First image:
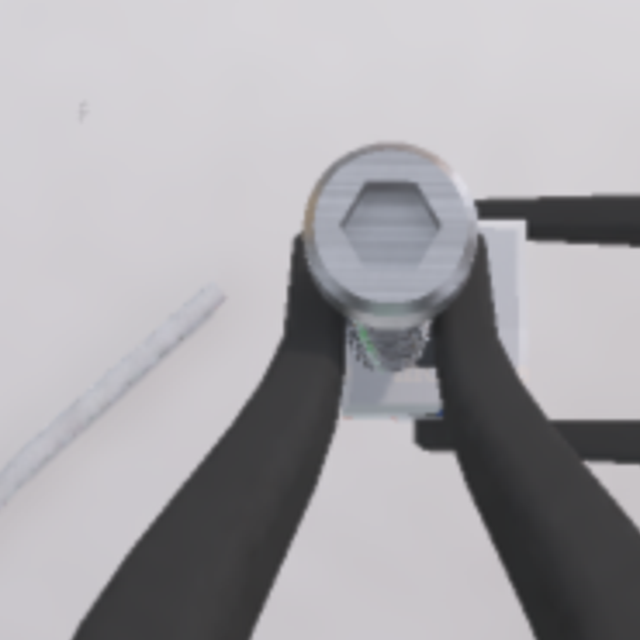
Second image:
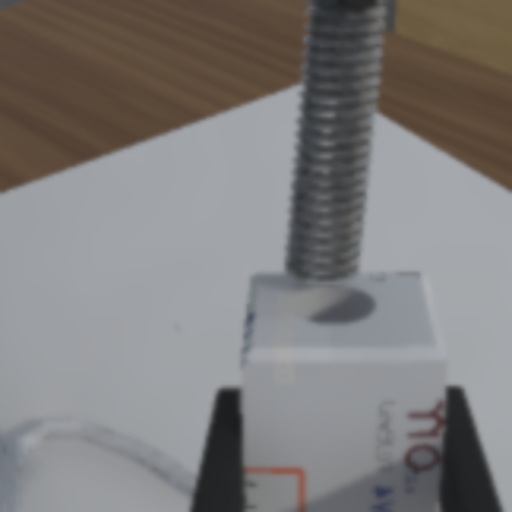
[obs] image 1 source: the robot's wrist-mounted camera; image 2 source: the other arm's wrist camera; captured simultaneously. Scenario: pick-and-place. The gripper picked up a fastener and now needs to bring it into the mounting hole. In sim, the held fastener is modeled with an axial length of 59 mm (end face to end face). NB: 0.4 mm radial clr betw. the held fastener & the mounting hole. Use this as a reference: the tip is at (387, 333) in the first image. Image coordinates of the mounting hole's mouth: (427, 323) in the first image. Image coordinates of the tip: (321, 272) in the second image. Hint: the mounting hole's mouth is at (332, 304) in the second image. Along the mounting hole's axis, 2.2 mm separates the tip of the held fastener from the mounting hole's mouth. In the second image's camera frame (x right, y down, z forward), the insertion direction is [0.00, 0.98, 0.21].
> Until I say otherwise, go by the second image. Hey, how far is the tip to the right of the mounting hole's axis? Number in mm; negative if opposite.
-1.5
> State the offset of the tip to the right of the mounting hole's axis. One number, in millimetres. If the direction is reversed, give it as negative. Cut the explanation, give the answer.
-1.5
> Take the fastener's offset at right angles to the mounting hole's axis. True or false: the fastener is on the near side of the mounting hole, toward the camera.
False
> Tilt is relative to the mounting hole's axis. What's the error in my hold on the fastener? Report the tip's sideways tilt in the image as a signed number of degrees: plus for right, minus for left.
-5°
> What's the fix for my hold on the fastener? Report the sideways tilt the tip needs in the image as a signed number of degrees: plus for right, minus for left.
5°
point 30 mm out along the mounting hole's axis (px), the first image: (435, 300)
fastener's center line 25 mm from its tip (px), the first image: (388, 295)
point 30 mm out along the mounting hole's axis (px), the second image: (334, 73)
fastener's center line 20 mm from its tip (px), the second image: (335, 125)
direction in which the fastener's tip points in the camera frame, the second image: [-0.09, 0.97, 0.21]
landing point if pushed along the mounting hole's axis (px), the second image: (321, 287)
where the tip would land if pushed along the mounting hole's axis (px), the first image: (387, 334)
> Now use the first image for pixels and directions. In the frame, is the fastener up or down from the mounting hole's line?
It's down from the line in the frame.
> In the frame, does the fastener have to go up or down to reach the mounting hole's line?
It has to go up in the frame.
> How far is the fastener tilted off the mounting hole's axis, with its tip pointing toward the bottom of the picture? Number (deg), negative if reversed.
5
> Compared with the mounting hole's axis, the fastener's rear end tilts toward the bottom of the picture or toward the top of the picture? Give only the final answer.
up
